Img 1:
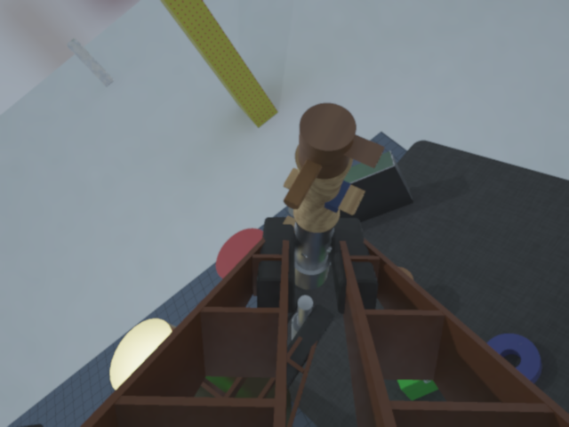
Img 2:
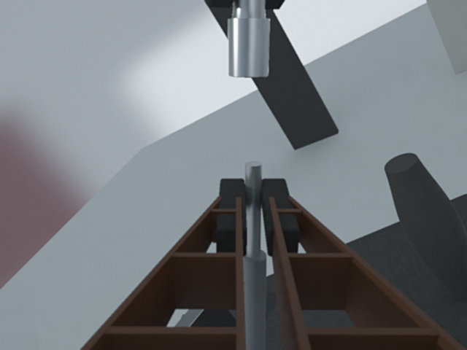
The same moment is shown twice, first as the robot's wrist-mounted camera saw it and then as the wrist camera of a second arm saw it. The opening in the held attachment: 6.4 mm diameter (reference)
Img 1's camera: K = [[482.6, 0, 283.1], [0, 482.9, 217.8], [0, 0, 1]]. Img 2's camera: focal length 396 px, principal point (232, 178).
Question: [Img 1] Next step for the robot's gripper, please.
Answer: Move the held attachment 3.6 mm toward the bottom of the picture. Then guide it straight on.
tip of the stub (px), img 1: (305, 302)
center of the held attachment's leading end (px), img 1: (308, 271)
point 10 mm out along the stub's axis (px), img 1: (306, 296)
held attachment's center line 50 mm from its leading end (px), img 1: (316, 211)
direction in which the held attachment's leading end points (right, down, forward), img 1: [0.01, 0.40, 0.92]
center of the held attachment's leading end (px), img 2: (248, 75)
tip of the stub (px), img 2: (253, 163)
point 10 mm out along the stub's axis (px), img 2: (253, 135)
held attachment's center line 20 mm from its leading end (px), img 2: (249, 10)
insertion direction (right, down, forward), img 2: [0.01, 0.94, 0.34]
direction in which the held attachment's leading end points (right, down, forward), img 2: [0.00, 0.94, 0.34]
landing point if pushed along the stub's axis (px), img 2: (248, 161)
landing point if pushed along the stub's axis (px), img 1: (306, 294)
